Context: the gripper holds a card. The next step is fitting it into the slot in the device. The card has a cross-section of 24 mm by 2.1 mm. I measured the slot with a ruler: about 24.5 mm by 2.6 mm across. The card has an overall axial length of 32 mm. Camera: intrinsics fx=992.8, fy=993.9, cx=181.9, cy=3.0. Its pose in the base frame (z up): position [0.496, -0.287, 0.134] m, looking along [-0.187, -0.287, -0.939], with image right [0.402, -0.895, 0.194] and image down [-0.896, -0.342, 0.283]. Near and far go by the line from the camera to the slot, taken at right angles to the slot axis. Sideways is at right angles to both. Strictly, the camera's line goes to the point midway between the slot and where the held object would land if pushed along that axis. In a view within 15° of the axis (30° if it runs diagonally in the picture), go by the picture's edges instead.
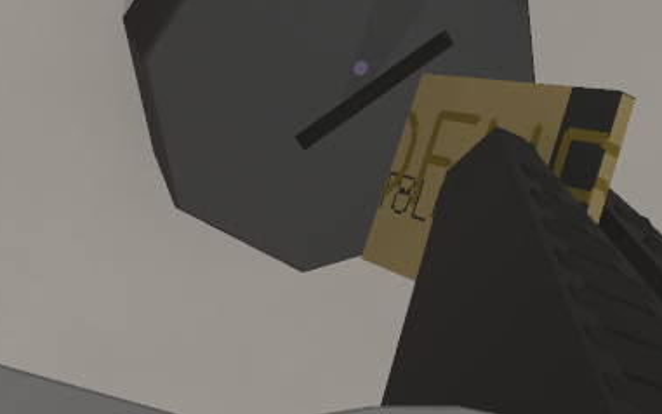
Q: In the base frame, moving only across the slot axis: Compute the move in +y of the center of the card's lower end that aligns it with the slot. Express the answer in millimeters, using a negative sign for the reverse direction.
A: 1.3
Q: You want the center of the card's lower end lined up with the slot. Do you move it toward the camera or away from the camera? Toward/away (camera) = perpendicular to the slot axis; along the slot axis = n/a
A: toward
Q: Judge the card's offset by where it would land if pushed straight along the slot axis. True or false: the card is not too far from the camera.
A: False
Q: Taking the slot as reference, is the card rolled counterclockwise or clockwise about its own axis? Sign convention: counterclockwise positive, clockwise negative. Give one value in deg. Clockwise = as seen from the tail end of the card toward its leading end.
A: 28.8
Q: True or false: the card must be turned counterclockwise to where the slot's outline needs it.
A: False
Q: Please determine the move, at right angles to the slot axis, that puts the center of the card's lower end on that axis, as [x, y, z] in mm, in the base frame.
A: [5.6, 1.3, 0.0]
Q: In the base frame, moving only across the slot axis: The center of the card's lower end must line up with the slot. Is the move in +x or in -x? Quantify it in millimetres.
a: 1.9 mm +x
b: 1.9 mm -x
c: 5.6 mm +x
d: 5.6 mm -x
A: c
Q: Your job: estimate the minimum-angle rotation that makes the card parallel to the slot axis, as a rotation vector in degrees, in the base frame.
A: [-4, -20, 0]
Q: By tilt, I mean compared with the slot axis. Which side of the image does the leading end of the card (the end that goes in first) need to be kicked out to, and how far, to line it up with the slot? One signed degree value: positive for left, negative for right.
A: -19.5°
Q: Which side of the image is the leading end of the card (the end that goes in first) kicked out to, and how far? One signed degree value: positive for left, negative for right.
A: 19.5°
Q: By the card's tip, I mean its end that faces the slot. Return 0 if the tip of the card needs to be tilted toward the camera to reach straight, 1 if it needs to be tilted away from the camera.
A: 0
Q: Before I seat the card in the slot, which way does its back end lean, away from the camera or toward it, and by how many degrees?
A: Toward the camera, by 4.5 degrees.
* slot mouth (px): (374, 90)
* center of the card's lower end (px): (397, 167)
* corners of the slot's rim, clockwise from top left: (294, 136), (445, 29), (454, 43), (304, 150)
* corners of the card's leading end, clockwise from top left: (421, 73), (434, 79), (373, 263), (359, 258)
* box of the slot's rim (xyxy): [294, 29, 454, 150]
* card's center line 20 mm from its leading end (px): (507, 193)
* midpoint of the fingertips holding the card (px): (516, 168)
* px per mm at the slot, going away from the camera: 6.6
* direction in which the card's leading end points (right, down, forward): [-0.37, 0.01, 0.93]
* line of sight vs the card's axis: 35.0°
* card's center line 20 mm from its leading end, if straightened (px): (473, 250)
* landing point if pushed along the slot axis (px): (364, 130)
